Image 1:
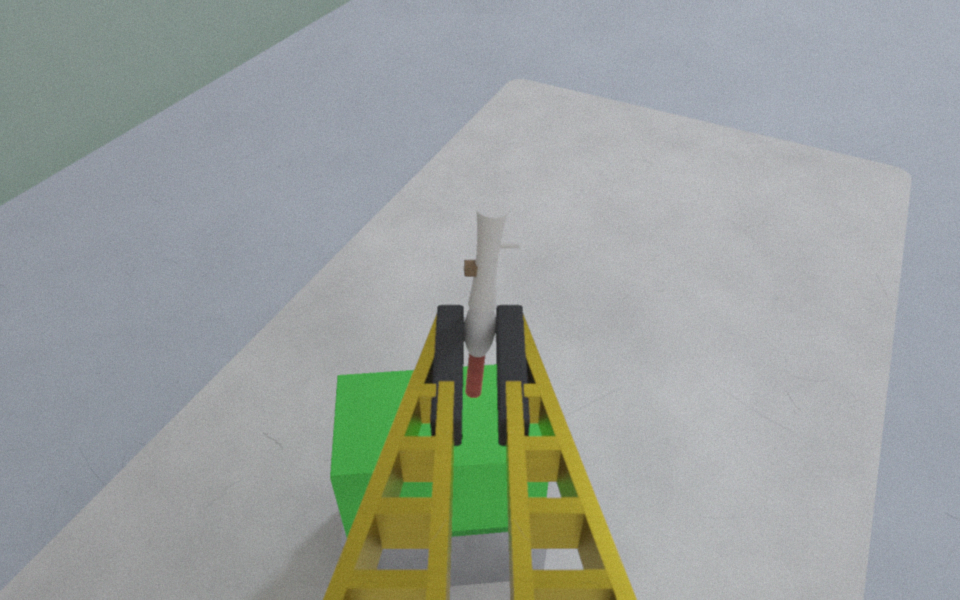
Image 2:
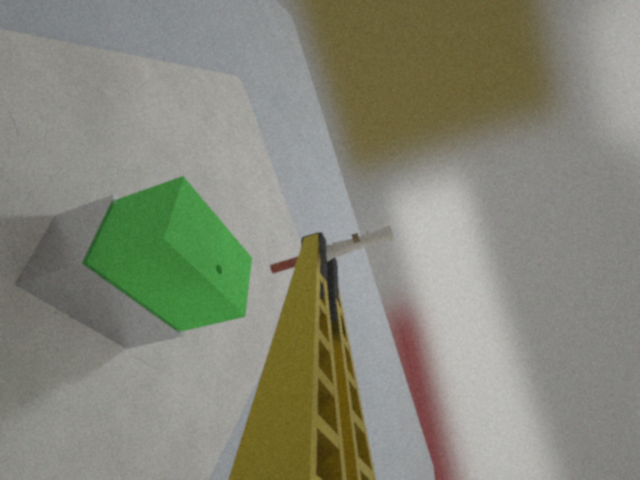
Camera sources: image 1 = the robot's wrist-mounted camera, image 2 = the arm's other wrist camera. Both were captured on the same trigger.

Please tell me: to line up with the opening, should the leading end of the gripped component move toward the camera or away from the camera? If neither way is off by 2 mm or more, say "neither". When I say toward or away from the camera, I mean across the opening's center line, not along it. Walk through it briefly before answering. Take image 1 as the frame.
Image 1: tip at [473, 392], opening at [454, 436]
Image 2: tip at [271, 269], opening at [219, 269]
Let g be the gap along the axis, d the offset away from image 1's camera, and s the offset to the right in image 1
s ≈ 4.8 mm
In image 1 it looks 9.8 mm out along the axis: 0.57 g + 0.82 d - 0.02 s = 9.8
In image 2 it looks 19.2 mm out along the axis: 0.86 g + 0.36 d + 0.35 s = 19.2
Solving: g = 21.6 mm, d = -3.0 mm
So: away

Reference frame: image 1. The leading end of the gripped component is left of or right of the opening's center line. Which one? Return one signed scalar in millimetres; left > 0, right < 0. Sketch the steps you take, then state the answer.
Tip at [473, 392], opening at [454, 436]
Gap along the axis ≈ 21.4 mm
Pushed straight in, it lands at [473, 444]
Its miss has a component of 18.6 px right
Scale that way ≈ 3.91 px/mm
Offset = 18.6 / 3.91 = 4.8 mm
So: -4.8

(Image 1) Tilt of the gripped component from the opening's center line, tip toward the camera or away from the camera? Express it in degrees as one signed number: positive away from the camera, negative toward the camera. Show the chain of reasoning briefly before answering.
Tip at [473, 392]
30 mm back along its center line: [484, 288]
If it were straight, that would be at [472, 301]
The difference has a component of 13.6 px away from the camera
At about 3.39 px/mm, that's 13.6 / 3.39 = 4.0 mm
Its tail end leans asin(4.0 / 30) = 8° that way, so its tip points toward the camera
So: -8
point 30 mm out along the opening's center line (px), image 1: [451, 360]
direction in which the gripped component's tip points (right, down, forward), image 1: [-0.08, 0.80, 0.59]
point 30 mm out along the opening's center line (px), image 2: [286, 251]
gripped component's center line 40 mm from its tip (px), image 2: [369, 239]
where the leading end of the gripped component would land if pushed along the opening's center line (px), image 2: [224, 281]

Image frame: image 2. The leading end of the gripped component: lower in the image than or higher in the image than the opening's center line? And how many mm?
lower, 5.3 mm

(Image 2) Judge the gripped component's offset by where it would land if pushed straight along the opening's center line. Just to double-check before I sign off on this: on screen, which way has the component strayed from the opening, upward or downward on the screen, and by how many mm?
Downward, 5.3 mm
